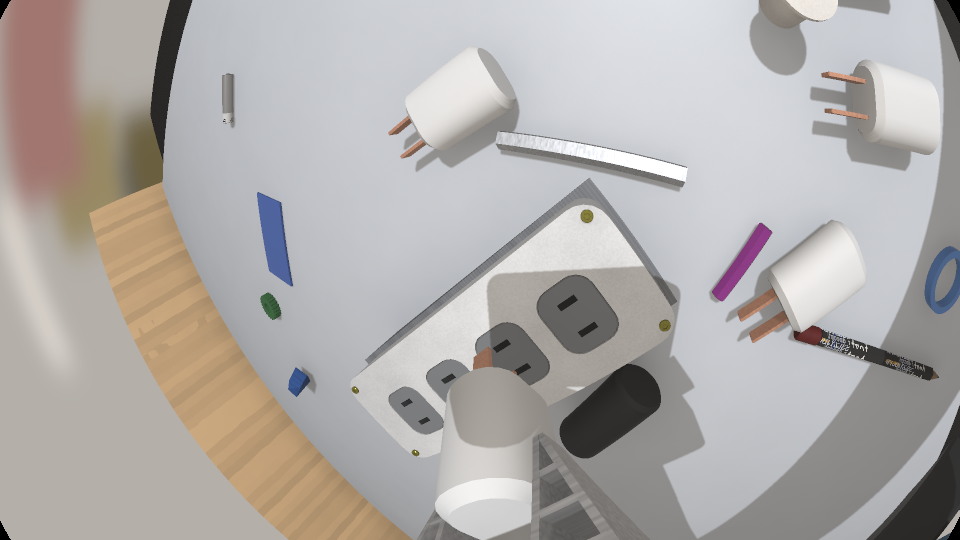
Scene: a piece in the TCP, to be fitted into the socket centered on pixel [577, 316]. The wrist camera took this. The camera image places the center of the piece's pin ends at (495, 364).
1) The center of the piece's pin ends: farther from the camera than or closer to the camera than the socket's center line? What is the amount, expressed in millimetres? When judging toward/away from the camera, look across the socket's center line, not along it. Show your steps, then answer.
Leading end at (495, 364), socket at (577, 316)
Gap along the axis ≈ 20.3 mm
Pushed straight in, it lands at (509, 335)
Its miss has a component of 37.9 px farther from the camera
Scale that way ≈ 2.44 px/mm
Offset = 37.9 / 2.44 = 15.5 mm
=> Farther, 15.5 mm
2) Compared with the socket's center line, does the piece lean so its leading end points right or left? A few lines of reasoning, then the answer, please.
Leading end at (495, 364)
50 mm back along its center line: (505, 496)
If it were straight, that would be at (433, 483)
The difference has a component of 71.9 px right
At about 4.73 px/mm, that's 71.9 / 4.73 = 15.2 mm
Its back end leans asin(15.2 / 50) = 18° that way, so its leading end points left
=> Left
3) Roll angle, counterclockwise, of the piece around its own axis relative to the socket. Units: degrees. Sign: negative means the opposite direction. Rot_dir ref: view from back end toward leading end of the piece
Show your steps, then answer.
Across its leading end, its midline runs from (488, 369) to (502, 359)
Matched to the socket, that would run from (488, 369) to (502, 359)
So it's rolled about 0°
=> 0
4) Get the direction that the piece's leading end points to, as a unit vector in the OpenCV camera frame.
[0.00, -0.33, 0.94]
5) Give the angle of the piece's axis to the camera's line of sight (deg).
36°
